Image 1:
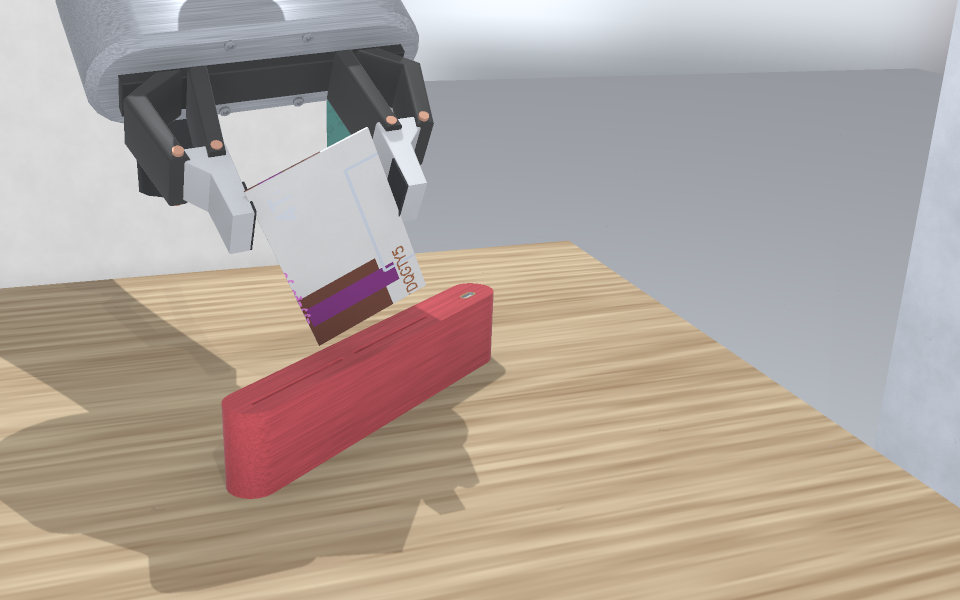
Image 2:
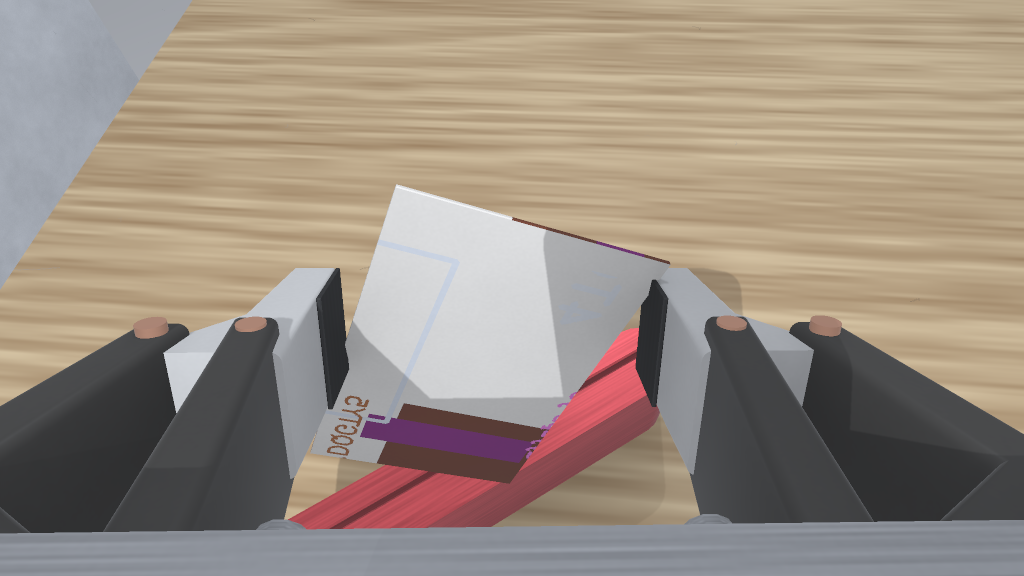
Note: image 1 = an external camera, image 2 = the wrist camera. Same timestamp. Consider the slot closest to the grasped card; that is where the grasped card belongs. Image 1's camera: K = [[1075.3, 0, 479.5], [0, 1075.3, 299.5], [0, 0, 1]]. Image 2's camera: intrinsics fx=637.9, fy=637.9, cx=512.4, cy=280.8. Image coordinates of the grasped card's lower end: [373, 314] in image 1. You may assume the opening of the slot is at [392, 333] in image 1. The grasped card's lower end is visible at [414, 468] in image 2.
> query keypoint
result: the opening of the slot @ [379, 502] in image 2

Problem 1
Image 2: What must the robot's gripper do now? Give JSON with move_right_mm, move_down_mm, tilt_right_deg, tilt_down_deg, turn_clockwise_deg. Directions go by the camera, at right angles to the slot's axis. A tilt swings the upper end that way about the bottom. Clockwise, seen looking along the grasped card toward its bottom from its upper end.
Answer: {"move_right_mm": -11.3, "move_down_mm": 5.3, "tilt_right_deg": -24, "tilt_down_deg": 12, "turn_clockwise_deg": -30}
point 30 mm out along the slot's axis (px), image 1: [392, 270]
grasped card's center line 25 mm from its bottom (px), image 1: [355, 273]
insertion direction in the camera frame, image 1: [-0.04, 0.93, 0.35]
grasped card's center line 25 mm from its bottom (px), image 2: [442, 415]
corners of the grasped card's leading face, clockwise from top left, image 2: [316, 451], [504, 480], [504, 483], [315, 454]
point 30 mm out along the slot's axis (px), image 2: [352, 466]
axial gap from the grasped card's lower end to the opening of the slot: 12.4 mm
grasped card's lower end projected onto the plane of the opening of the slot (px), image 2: [421, 482]
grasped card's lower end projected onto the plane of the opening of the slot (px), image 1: [373, 341]
